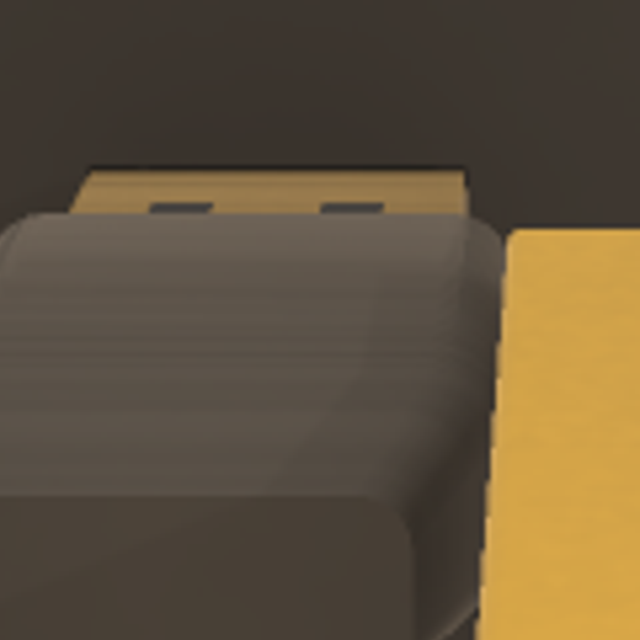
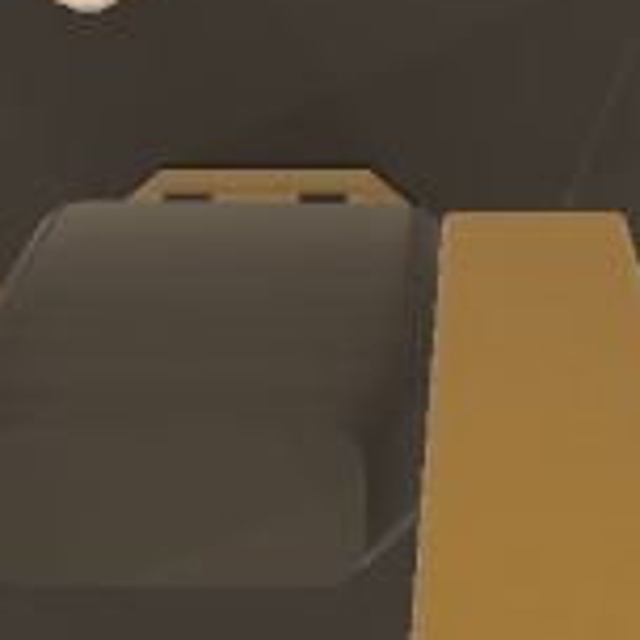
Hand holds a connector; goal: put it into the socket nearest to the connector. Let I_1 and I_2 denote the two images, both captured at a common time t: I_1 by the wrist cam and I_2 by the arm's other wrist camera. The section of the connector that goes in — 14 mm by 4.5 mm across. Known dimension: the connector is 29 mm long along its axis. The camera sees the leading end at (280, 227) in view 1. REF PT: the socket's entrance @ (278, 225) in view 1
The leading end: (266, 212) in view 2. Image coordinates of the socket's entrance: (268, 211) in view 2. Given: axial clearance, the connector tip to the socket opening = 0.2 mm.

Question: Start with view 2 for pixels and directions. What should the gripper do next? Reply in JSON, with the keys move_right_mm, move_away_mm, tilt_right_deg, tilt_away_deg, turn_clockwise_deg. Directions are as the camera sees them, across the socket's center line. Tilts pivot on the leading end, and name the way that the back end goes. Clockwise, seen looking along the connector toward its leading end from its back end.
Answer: {"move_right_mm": 0.1, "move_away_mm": 0.0, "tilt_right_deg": 0, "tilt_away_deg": 0, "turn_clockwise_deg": 0}
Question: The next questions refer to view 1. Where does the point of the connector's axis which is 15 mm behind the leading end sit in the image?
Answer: (231, 388)
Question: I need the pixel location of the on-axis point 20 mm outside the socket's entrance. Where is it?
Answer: (207, 453)
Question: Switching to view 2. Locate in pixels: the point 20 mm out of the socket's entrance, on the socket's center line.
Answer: (213, 392)
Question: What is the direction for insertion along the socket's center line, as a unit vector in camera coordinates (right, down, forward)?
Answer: [0.00, -0.21, 0.98]
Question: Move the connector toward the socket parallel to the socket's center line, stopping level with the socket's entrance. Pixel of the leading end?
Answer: (266, 211)
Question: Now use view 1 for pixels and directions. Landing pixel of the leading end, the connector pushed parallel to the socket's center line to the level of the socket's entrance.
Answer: (280, 225)
